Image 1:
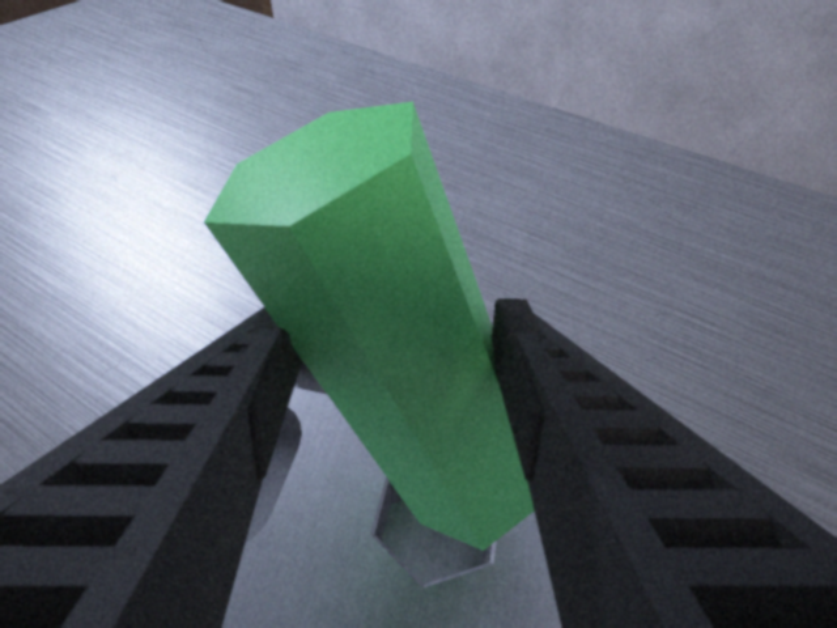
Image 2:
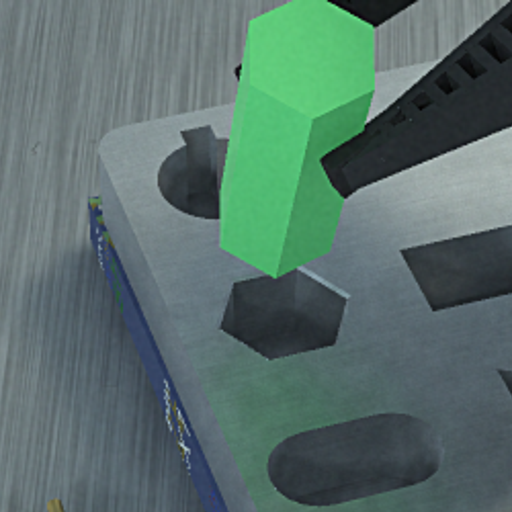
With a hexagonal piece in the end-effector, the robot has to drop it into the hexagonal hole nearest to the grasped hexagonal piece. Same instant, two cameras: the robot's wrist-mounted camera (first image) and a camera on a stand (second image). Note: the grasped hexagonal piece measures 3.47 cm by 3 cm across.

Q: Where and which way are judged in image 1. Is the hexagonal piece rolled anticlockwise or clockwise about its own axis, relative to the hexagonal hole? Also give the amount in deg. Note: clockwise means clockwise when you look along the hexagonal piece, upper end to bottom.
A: 13° anticlockwise

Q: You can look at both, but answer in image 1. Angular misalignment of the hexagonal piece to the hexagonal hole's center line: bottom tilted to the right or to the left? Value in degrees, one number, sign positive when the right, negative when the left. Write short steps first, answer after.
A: Bottom at (477, 480)
50 mm back along its center line: (408, 345)
If it were straight, that would be at (512, 360)
The difference has a component of 105.6 px to the left
At about 5.49 px/mm, that's 105.6 / 5.49 = 19.2 mm
Its upper end leans asin(19.2 / 50) = 23° that way, so its bottom points to the right
Answer: 23

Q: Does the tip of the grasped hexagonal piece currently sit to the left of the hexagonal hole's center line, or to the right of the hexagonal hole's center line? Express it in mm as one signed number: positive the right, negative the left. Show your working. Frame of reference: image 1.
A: Bottom at (477, 480), hexagonal hole at (438, 513)
Gap along the axis ≈ 26.5 mm
Pushed straight in, it lands at (466, 520)
Its miss has a component of 29.1 px to the right
Scale that way ≈ 3.55 px/mm
Offset = 29.1 / 3.55 = 8.2 mm
Answer: 8.2

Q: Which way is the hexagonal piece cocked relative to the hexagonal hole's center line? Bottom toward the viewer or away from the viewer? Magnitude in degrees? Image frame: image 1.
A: 1° toward

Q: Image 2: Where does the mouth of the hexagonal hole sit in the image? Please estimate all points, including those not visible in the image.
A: (283, 310)

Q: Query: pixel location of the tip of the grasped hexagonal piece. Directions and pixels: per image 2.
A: (275, 220)

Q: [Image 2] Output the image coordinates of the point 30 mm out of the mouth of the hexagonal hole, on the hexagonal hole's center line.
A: (284, 230)

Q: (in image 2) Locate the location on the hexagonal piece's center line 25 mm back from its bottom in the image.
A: (284, 178)

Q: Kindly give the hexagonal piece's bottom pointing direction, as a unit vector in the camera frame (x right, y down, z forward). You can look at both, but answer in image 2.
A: [-0.09, 0.34, 0.94]

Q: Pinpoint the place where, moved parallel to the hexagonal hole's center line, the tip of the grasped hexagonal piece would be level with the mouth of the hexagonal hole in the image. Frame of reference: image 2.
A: (274, 291)

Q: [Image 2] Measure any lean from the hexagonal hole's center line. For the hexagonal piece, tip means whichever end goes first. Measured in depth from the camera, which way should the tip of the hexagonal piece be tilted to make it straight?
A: Toward the camera

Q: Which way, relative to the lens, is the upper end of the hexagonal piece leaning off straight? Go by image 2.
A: Toward the lens

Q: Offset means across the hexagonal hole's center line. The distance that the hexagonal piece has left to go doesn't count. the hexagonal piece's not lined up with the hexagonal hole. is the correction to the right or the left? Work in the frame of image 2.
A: to the right
